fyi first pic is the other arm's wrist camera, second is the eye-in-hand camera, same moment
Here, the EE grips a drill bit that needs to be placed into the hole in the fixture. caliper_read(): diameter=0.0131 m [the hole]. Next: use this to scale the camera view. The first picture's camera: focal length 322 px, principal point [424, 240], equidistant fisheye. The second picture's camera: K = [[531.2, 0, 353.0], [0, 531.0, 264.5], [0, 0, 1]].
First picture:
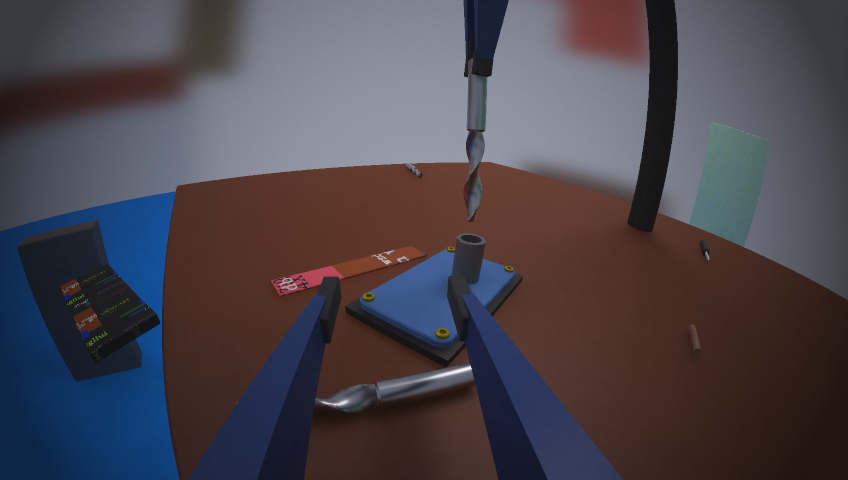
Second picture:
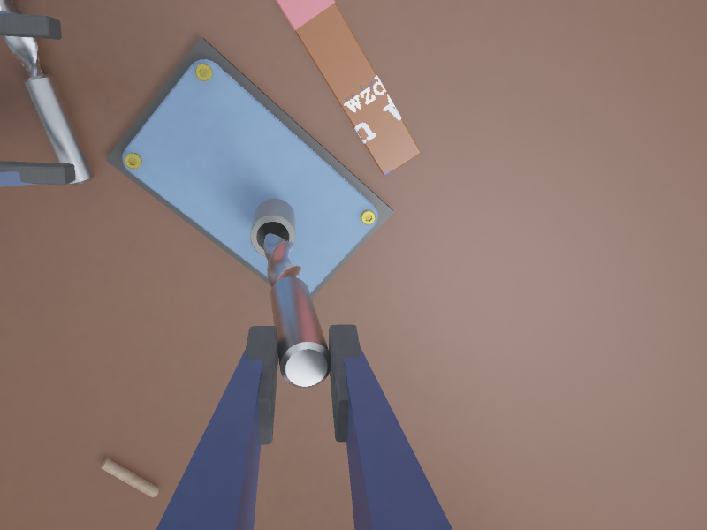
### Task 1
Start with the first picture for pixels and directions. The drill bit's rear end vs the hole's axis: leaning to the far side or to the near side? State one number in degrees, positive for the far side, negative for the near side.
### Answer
4
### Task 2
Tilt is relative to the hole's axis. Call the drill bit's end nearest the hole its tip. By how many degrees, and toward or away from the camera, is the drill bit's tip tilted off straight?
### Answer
4 degrees, toward the camera.
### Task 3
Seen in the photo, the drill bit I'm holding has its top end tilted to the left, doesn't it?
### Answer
Yes
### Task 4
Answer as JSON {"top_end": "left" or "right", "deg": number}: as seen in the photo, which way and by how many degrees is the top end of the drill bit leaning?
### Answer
{"top_end": "left", "deg": 4}
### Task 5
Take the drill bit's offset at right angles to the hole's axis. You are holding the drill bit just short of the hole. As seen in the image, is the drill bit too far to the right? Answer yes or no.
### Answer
No
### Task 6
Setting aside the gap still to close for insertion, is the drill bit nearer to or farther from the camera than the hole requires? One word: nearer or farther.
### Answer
farther
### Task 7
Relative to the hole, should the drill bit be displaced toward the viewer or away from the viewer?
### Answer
Toward the viewer
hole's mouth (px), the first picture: [471, 238]
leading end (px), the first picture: [470, 220]
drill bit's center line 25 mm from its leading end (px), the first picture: [473, 179]
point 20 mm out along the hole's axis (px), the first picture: [476, 207]
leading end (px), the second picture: [278, 243]
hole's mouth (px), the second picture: [273, 237]
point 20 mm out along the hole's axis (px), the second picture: [271, 254]
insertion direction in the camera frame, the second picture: [-0.11, -0.36, 0.93]
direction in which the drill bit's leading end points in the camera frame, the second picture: [-0.19, -0.31, 0.93]
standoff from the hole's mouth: 11 mm
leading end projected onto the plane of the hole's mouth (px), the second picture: [278, 234]
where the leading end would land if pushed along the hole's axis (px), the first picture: [468, 237]
